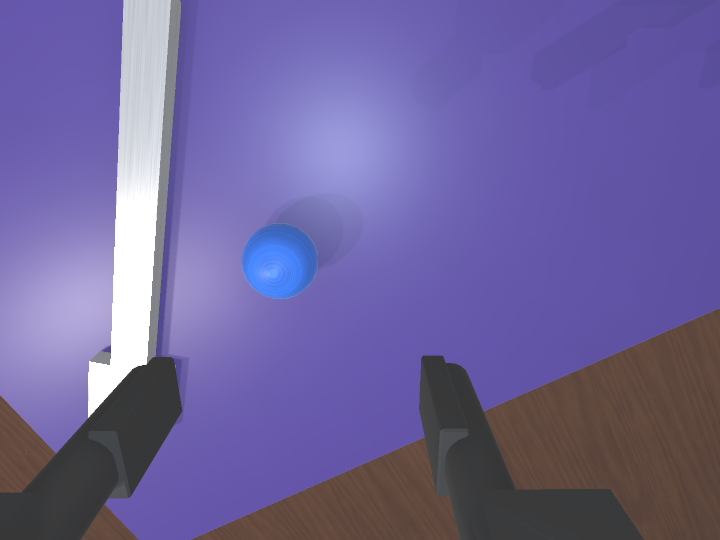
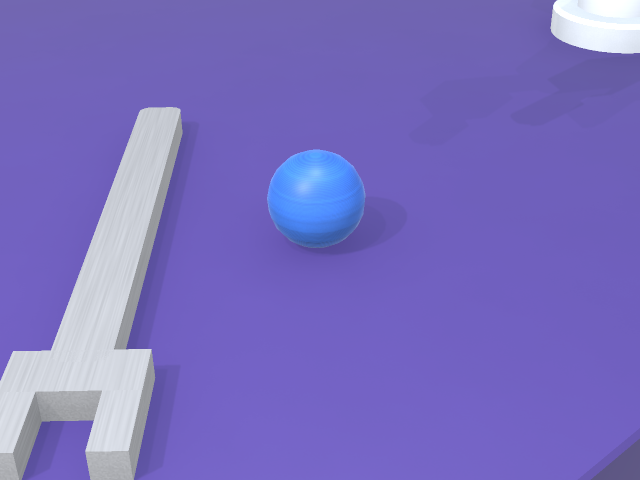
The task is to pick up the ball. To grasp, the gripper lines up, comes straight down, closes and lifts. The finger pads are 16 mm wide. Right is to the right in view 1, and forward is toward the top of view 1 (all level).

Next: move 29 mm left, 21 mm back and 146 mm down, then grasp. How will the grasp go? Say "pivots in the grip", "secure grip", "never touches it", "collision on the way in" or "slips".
secure grip

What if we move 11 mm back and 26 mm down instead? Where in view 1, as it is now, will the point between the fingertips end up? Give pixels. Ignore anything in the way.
(310, 367)

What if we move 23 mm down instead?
(308, 344)

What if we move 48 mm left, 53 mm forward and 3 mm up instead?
(89, 199)

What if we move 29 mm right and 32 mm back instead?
(398, 472)
